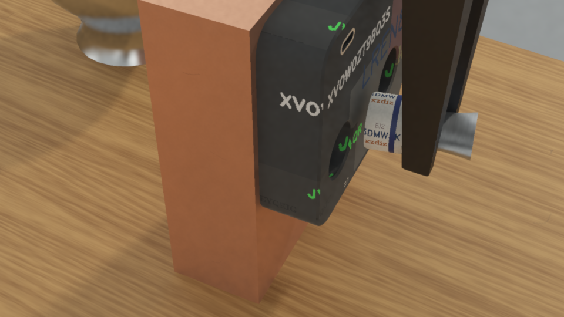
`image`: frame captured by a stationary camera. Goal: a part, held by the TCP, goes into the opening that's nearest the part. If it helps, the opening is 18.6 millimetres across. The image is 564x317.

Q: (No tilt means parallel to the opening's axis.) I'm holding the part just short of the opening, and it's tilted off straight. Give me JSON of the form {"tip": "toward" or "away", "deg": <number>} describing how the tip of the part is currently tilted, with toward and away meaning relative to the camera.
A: {"tip": "toward", "deg": 6.6}
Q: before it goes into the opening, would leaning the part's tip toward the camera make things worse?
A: yes
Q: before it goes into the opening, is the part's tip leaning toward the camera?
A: yes
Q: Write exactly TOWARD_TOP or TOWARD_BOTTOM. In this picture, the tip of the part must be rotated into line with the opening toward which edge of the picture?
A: TOWARD_TOP
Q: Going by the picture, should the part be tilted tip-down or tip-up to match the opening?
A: tip-up
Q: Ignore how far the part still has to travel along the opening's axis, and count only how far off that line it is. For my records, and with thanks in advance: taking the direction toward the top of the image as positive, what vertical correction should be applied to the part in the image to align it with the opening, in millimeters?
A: -11.6 mm
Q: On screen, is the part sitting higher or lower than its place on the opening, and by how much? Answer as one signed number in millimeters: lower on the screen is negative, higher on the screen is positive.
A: +11.6 mm
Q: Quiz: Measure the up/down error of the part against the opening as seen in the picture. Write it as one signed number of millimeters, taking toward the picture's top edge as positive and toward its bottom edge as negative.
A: +11.6 mm
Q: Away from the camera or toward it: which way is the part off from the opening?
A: away
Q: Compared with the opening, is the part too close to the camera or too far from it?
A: Too far
